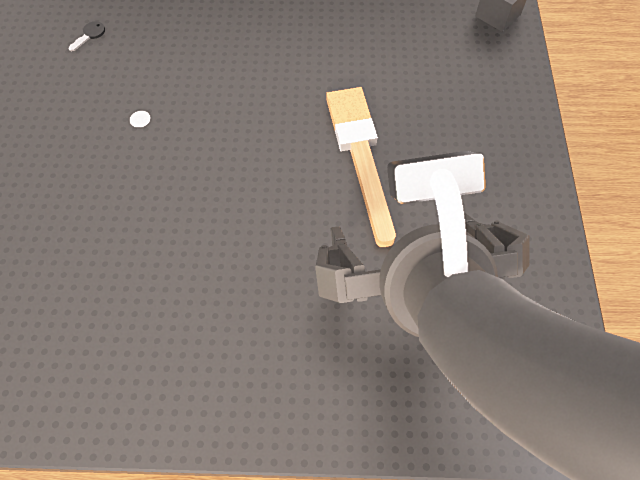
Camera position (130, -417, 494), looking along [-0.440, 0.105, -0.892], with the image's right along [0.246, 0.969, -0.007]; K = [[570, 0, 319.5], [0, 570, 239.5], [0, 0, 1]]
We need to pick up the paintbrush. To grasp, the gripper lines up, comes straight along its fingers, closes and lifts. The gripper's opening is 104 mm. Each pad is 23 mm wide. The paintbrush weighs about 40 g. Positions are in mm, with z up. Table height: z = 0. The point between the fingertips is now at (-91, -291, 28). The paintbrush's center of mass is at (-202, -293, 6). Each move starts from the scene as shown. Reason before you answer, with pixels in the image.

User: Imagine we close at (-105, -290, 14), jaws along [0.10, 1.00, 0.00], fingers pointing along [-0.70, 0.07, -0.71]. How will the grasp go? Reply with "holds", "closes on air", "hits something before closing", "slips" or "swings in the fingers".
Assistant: Open fingertips: (338, 232) and (445, 218)
Their height above the table: 14 mm
Way in: clear.
The fingers overlap it by 8 mm from their tips.
Width at the pads: 18 mm
Once gripped, the pads press on it about 5° from head-on.
Weight: about 40 g
Center of mass: (360, 150)
The pads can hold that.
Answer: holds

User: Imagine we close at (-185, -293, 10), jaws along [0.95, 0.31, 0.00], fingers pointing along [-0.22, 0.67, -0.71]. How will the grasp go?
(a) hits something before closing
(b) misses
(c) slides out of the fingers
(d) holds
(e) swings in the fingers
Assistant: Open fingertips: (337, 127) and (394, 198)
Their height above the table: 10 mm
Way in: a finger hits the paintbrush at (379, 207).
Answer: a

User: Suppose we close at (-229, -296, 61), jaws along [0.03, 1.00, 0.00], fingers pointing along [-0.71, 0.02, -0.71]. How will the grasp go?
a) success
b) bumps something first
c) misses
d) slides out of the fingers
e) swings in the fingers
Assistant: Open fingertips: (300, 105) and (404, 86)
Their height above the table: 61 mm
Way in: clear.
Between the pads: nothing. They close 57 mm short of it.
Answer: c

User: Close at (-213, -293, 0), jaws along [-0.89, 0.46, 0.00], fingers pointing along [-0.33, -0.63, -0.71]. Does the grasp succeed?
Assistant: Open fingertips: (346, 186) and (366, 107)
Their height above the table: 0 mm
Way in: a finger hits the paintbrush at (373, 191).
Answer: No

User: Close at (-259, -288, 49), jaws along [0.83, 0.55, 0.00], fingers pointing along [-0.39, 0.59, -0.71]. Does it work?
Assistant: Open fingertips: (314, 54) and (391, 106)
Their height above the table: 49 mm
Way in: clear.
Between the pads: nothing. They close 40 mm to the side of it.
Answer: No.
